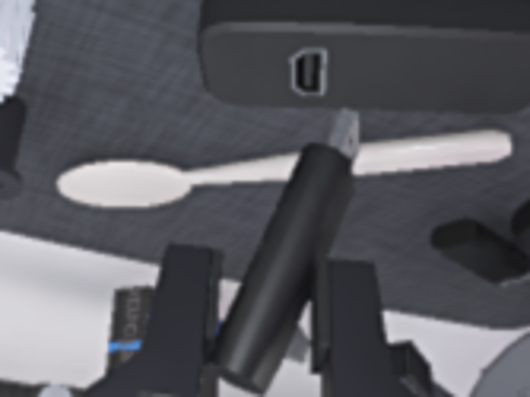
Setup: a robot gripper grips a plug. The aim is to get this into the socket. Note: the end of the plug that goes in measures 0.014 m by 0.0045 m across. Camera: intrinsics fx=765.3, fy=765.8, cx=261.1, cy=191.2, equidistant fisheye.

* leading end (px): (347, 128)
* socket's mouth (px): (308, 73)
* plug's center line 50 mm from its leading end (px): (238, 377)
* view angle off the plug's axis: 61°
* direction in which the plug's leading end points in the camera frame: [0.40, -0.84, 0.37]
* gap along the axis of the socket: 12.6 mm
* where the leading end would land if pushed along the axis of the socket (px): (347, 71)
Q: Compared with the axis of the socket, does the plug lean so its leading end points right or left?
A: right
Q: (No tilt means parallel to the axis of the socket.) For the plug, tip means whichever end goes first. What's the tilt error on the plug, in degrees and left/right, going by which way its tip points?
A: 20° right
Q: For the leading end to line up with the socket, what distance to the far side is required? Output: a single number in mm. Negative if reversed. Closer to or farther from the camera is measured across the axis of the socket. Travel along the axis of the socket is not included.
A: 0.8
